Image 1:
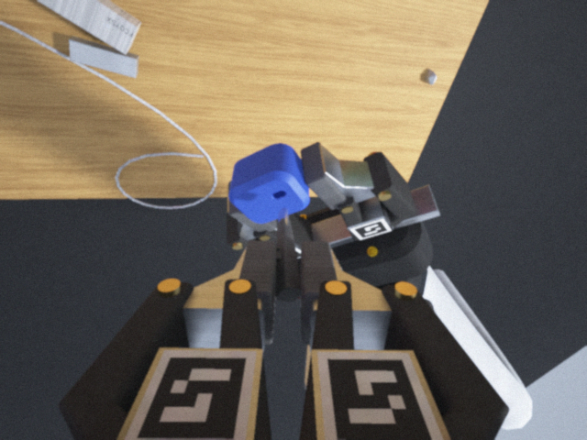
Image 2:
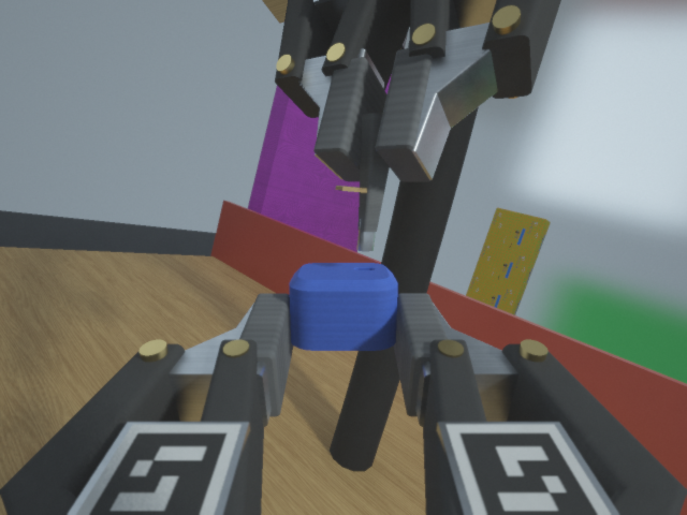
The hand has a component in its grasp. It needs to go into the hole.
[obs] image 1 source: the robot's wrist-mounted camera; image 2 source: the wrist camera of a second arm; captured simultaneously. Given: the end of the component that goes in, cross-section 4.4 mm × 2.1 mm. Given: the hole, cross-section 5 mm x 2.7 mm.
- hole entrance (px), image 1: [279, 195]
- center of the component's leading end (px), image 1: [282, 211]
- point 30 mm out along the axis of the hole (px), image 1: [275, 275]
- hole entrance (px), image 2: [364, 268]
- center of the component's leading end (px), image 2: [365, 250]
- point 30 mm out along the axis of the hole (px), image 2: [365, 143]
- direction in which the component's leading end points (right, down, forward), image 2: [-0.10, 0.97, 0.21]
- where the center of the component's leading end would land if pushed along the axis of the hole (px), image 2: [364, 271]
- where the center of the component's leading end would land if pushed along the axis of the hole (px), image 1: [283, 200]
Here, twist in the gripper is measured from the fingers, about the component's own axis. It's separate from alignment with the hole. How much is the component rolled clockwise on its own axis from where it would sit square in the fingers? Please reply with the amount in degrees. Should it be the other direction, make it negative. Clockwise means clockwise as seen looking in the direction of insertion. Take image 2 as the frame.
28.1
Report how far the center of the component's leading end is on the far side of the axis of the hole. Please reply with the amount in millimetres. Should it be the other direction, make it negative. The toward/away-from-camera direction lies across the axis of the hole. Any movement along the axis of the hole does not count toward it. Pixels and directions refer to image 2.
-2.7
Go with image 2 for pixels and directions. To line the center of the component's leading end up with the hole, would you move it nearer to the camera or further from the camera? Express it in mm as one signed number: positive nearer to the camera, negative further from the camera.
-2.7
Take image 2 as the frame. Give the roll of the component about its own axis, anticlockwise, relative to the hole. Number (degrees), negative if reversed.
30.9
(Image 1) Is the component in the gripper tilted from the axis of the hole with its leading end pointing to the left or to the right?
left
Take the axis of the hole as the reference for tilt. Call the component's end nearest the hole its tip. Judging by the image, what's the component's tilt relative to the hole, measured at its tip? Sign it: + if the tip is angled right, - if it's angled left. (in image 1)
-4.9°
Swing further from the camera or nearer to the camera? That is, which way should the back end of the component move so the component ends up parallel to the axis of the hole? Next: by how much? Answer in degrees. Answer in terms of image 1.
further, 3.1 deg
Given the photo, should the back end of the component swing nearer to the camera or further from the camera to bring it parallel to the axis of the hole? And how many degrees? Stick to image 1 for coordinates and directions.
further, 3.1 deg
